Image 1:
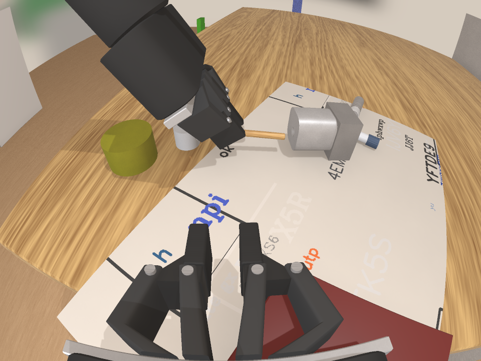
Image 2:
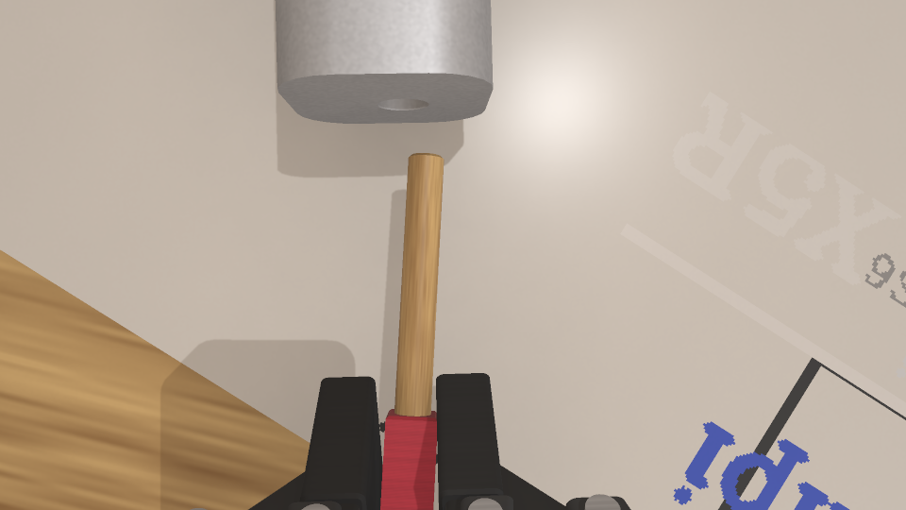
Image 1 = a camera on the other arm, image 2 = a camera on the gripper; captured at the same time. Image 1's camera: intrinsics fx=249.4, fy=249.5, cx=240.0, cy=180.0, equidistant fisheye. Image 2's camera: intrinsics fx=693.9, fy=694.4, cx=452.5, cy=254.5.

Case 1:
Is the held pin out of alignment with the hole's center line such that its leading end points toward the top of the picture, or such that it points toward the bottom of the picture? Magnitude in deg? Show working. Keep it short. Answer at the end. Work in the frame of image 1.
Leading end at [284, 136]
30 mm back along its center line: [251, 133]
If it were straight, that would be at [251, 136]
The difference has a component of 3.2 px toward the top of the picture
At about 1.12 px/mm, that's 3.2 / 1.12 = 2.9 mm
Its tail end leans asin(2.9 / 30) = 6° that way, so its leading end points toward the bottom of the picture
Answer: down, 6°
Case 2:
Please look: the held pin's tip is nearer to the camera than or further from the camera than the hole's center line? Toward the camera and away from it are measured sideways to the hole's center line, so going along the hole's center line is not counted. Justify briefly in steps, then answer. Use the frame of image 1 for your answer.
Image 1: leading end at [284, 136], hole at [293, 131]
Image 2: leading end at [426, 156], hole at [403, 104]
Let g be the gap along the axis, d the offset away from image 1's camera, and s the offset downward in image 1
s ≈ 4.4 mm
In image 1 it looks 7.7 mm out along the axis: 0.96 g + 0.28 d = 7.7
In image 2 it looks 3.8 mm across the axis (right is positive): -0.78 d + 0.62 s = 3.8
Solving: g = 8.4 mm, d = -1.4 mm
Answer: nearer
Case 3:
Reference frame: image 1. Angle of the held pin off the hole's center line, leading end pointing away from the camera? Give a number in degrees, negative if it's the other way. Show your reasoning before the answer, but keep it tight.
If it were straight, the held pin would be seen about 76° from end-on
It's seen about 77° from end-on
Its tail end leans 77 - 76 = 1° further from the camera, so its leading end points nearer to the camera
Answer: -1
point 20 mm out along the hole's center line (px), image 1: [271, 131]
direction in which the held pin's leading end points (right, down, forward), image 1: [1.00, 0.07, 0.06]
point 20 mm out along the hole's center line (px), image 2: [406, 222]
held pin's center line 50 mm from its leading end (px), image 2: [410, 448]
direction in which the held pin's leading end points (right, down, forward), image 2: [0.05, -1.00, 0.07]
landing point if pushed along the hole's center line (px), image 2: [425, 108]
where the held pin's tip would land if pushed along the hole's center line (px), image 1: [293, 136]
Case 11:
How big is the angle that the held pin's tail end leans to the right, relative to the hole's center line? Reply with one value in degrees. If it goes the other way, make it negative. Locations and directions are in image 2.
-4
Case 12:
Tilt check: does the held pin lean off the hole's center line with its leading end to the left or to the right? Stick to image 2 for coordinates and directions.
right
